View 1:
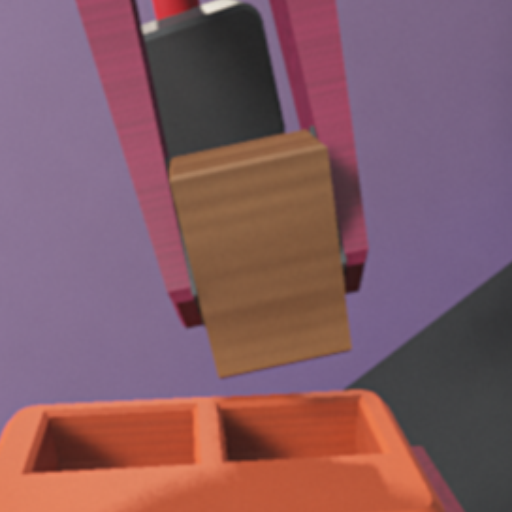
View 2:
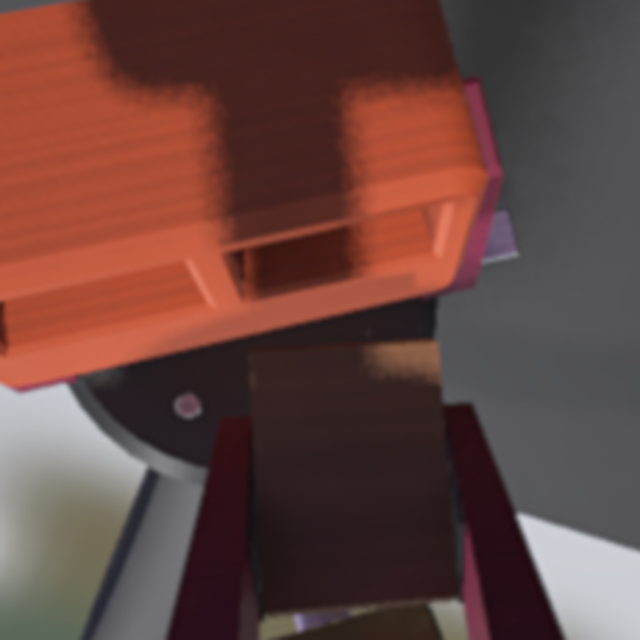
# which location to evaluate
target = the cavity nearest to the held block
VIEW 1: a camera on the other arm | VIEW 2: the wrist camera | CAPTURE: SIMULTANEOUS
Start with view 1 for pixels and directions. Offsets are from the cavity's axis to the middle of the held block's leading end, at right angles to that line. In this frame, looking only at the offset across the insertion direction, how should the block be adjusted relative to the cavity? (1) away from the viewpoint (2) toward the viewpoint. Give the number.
2

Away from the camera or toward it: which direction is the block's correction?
Toward the camera.

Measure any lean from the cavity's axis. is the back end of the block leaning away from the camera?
no

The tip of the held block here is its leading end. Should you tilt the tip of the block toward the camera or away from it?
toward

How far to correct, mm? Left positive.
-3.3 mm

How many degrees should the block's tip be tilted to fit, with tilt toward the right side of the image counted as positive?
-10°

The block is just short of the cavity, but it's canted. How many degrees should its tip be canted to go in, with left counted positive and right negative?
+10°

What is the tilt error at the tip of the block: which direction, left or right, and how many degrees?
Right, 10°
